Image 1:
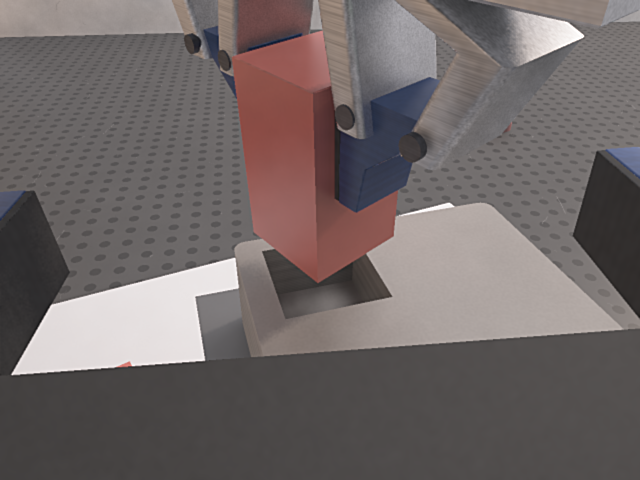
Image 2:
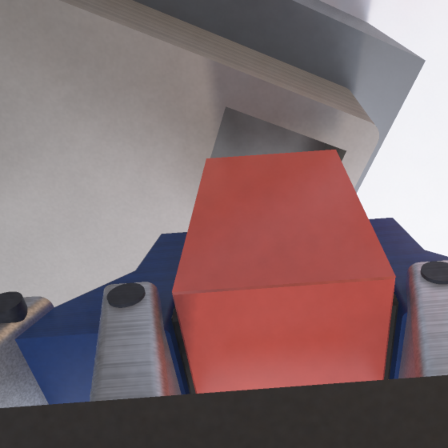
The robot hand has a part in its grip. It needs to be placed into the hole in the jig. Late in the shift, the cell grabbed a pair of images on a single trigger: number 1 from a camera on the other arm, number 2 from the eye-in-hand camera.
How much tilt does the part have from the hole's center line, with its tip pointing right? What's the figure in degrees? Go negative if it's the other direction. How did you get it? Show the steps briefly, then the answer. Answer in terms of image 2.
Tip at x=275, y=212
30 mm back along its center line: x=282, y=293
If it were straight, that would be at x=286, y=300
The difference has a component of 3.0 px left
At about 6.16 px/mm, that's 3.0 / 6.16 = 0.5 mm
Its tail end leans asin(0.5 / 30) = 1° that way, so its tip points right
Answer: 1
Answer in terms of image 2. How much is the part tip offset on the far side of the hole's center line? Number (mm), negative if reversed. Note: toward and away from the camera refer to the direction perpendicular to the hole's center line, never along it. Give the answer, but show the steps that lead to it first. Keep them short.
Image 2: tip at x=275, y=212, hole at x=266, y=186
Image 1: tip at x=323, y=235, hole at x=323, y=272
Let g be the gap along the axis, d the offset away from image 2's camera, and s the offset to the right in image 2
s ≈ 1.3 mm
In image 2 it looks 5.6 mm out along the axis: 0.43 g + 0.9 d - 0.01 s = 5.6
In image 1 it looks 9.8 mm out along the axis: 0.77 g + 0.45 d + 0.46 s = 9.8
Solving: g = 11.5 mm, d = 0.7 mm
Answer: 0.7
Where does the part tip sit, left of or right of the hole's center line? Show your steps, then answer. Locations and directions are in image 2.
Tip at x=275, y=212, hole at x=266, y=186
Gap along the axis ≈ 11.6 mm
Pushed straight in, it lands at x=272, y=189
Its miss has a component of 5.4 px right
Scale that way ≈ 4.24 px/mm
Offset = 5.4 / 4.24 = 1.3 mm
Answer: Right
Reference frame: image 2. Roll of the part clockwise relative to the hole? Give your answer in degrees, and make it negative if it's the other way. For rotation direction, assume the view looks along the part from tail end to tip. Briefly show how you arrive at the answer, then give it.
Across its tip, its midline runs from x=215, y=216 to x=334, y=208
Matched to the hole, that would run from x=217, y=193 to x=329, y=230
So it's rolled about 24° counterclockwise
Answer: -24
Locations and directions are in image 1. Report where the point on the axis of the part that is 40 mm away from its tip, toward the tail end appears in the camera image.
x=320, y=86
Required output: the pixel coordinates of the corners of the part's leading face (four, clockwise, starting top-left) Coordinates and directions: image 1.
x=253, y=232, x=327, y=195, x=393, y=237, x=317, y=283
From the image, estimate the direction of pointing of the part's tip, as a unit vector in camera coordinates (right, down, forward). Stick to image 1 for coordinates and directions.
[0.02, 0.78, 0.63]
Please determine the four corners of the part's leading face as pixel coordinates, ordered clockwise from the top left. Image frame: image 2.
x=206, y=158, x=335, y=149, x=333, y=259, x=222, y=267
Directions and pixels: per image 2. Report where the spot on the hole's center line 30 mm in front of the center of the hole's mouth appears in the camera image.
x=273, y=258
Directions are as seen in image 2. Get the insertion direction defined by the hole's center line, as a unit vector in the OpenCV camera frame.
[-0.07, -0.61, 0.79]
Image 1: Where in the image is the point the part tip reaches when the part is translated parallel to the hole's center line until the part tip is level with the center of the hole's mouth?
x=322, y=269
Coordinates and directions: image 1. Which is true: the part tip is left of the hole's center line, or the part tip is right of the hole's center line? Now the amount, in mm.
Left, 0.3 mm
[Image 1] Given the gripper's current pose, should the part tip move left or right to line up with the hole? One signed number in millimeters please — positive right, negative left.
0.3
